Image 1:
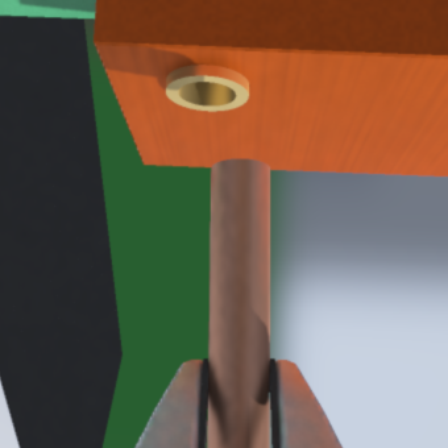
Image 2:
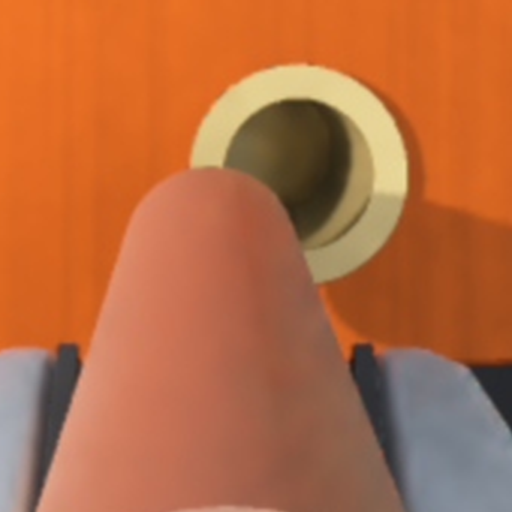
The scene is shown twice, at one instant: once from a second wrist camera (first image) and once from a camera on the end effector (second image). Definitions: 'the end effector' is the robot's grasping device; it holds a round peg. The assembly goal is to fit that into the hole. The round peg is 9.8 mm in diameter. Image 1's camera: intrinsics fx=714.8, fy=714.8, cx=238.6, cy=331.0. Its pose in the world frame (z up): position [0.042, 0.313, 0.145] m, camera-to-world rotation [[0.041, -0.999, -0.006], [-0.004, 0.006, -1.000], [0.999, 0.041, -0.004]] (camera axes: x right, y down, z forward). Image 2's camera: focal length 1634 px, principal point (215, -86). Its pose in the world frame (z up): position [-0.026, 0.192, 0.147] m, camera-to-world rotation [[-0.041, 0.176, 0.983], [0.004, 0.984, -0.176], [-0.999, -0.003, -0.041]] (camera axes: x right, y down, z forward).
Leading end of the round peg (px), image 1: (240, 169)
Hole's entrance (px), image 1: (207, 94)
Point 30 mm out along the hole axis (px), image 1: (199, 267)
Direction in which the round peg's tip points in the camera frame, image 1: [0.01, -0.99, 0.12]
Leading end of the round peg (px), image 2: (210, 252)
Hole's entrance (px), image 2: (298, 174)
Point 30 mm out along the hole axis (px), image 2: (357, 224)
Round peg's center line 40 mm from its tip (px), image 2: (216, 449)
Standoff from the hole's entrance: 14.0 mm
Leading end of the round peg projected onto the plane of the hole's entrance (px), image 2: (202, 225)
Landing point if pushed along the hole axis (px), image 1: (244, 87)

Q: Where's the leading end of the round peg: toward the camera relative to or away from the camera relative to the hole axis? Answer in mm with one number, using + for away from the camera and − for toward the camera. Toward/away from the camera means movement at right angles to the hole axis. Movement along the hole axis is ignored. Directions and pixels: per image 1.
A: -3.5

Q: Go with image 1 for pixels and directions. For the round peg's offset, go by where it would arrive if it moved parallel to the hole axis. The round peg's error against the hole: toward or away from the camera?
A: Toward

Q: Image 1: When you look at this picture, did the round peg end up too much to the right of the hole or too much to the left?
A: right

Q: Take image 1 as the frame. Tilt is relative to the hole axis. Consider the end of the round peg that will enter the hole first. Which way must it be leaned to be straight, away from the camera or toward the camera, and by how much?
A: Toward the camera, 2°
